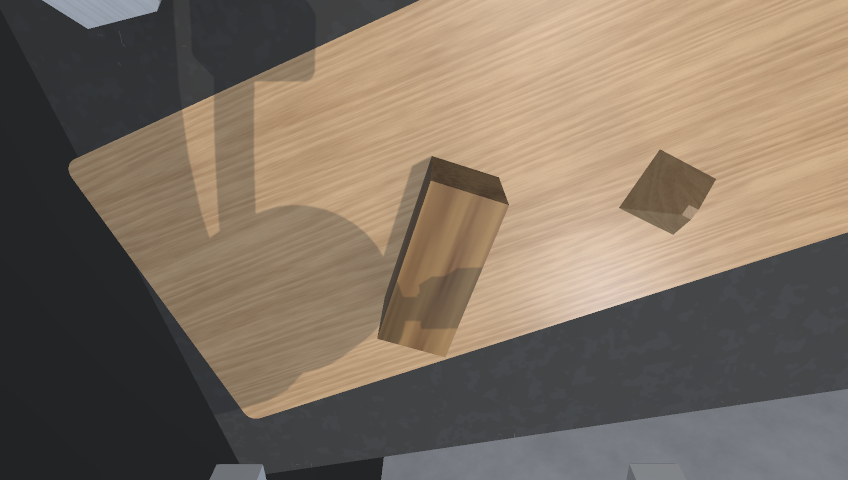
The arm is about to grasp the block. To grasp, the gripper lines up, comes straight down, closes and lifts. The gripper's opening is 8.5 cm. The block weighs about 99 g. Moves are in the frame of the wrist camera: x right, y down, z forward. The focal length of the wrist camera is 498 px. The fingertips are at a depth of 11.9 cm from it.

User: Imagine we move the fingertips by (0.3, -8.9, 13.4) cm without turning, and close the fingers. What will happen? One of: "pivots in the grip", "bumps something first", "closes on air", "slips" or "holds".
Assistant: slips

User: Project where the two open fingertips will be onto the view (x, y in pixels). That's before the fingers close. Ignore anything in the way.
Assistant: (355, 178) and (522, 175)

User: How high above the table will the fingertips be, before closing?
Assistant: 2.6 cm
